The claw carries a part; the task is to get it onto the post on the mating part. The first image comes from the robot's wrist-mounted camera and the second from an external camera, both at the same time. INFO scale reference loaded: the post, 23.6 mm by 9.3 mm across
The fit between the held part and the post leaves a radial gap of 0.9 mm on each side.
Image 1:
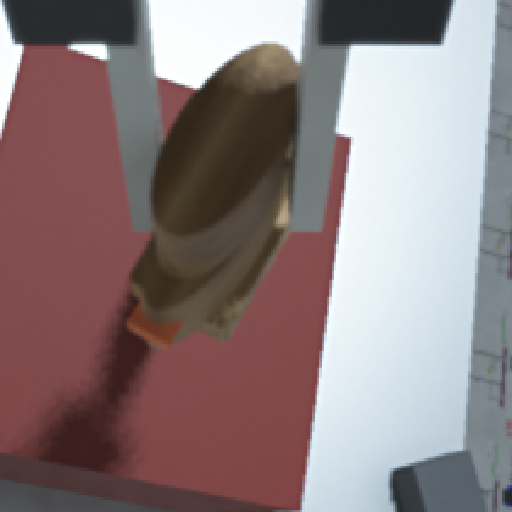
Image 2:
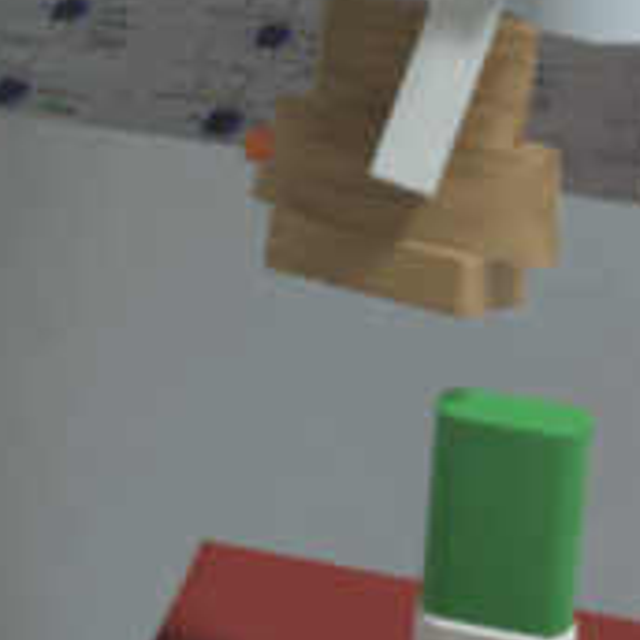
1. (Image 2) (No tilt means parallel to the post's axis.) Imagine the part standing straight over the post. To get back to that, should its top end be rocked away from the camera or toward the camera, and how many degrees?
Toward the camera, 17 degrees.
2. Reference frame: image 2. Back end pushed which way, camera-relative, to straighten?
Toward the camera.
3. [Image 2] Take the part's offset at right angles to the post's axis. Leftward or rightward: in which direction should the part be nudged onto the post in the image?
Rightward
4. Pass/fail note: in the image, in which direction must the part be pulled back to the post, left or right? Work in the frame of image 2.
Right
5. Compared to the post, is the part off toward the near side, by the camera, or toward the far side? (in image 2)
Toward the far side, 8 mm.
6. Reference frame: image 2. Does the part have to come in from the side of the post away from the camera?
Yes
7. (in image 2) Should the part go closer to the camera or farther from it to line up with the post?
Closer
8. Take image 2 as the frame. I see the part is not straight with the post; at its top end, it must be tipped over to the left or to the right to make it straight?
It must be tipped to the left.
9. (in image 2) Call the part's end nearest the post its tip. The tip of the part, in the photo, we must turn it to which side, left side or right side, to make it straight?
right
